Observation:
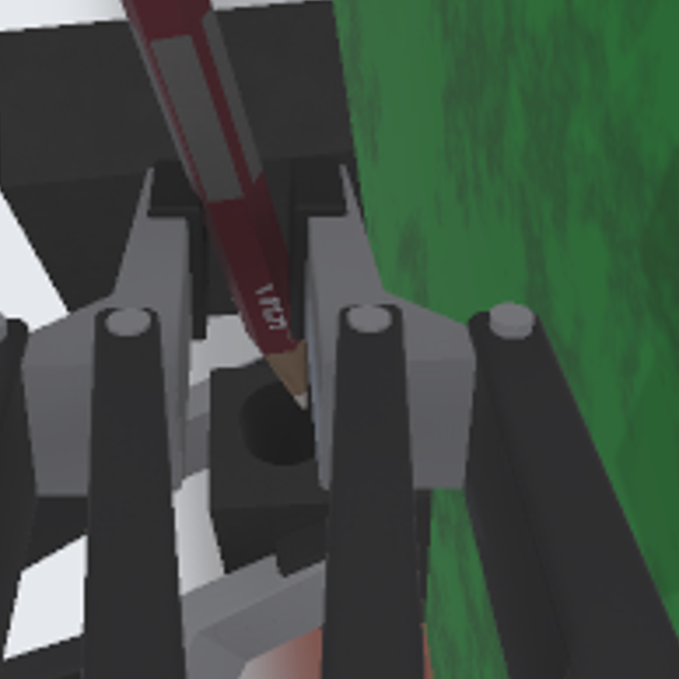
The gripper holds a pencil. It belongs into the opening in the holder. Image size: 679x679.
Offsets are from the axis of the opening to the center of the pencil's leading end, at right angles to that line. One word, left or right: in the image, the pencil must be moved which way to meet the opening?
left
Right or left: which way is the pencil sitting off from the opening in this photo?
right
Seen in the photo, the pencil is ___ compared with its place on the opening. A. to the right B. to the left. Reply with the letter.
A
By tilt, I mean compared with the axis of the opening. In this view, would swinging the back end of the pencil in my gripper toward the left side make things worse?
Yes
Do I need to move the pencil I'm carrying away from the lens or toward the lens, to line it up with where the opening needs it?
I need to move it away from the lens.
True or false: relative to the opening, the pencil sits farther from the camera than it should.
False
